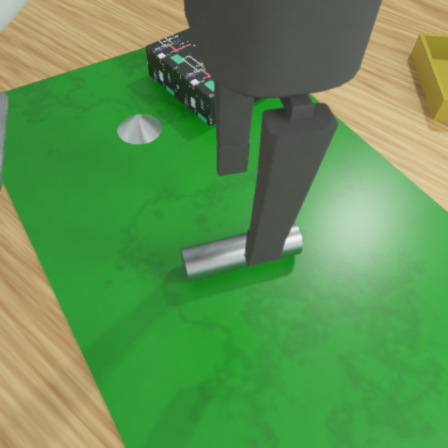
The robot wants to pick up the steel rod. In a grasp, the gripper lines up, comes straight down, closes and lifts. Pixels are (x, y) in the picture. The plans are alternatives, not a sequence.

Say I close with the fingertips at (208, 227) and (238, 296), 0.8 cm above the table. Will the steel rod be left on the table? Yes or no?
No

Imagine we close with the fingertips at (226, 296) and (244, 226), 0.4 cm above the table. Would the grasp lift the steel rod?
Yes

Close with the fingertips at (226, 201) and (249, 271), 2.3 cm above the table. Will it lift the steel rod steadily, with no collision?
No.

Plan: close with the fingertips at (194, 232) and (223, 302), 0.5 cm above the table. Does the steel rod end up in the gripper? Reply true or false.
true

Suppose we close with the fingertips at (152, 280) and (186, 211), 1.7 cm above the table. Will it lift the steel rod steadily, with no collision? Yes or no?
No

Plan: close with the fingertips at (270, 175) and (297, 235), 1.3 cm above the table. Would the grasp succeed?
No.

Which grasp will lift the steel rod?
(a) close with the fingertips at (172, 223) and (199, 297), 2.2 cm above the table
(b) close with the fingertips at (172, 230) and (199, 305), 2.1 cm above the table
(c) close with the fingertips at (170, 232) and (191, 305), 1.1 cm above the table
(c)

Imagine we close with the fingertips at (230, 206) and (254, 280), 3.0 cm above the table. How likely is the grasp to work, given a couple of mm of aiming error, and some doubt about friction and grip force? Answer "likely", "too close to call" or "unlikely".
unlikely
